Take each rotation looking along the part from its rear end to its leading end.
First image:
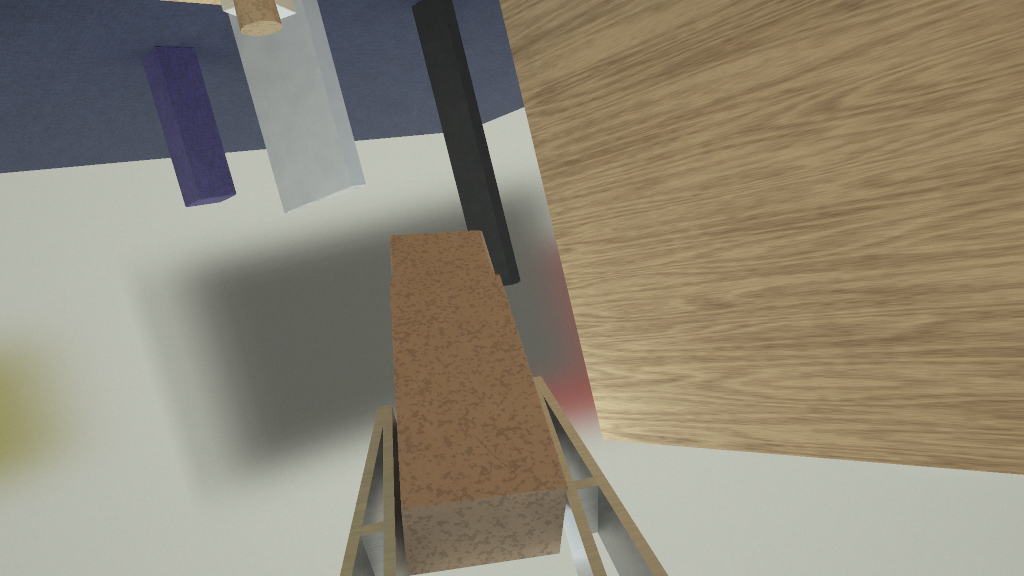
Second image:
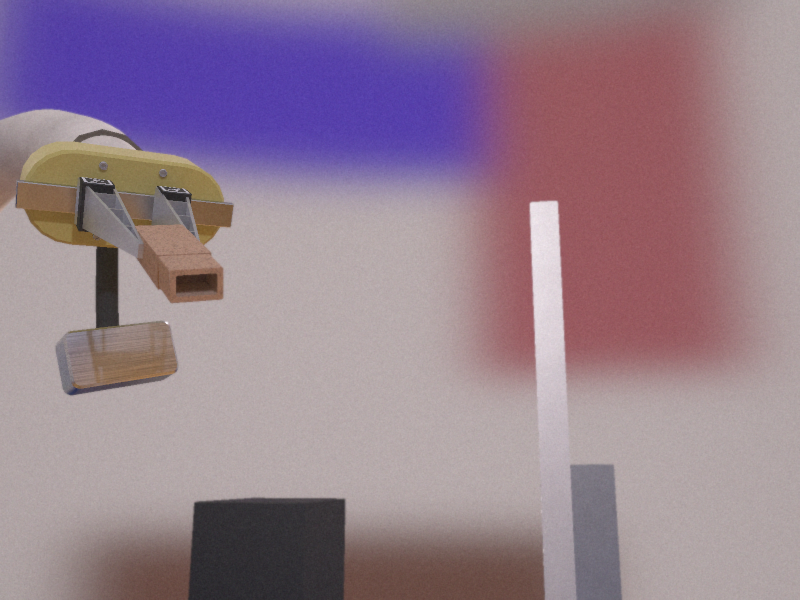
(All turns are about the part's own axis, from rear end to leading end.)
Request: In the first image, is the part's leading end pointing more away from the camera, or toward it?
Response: away

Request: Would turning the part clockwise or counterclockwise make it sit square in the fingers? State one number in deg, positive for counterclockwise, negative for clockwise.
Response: 7.0

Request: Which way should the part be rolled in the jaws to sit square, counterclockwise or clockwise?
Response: counterclockwise
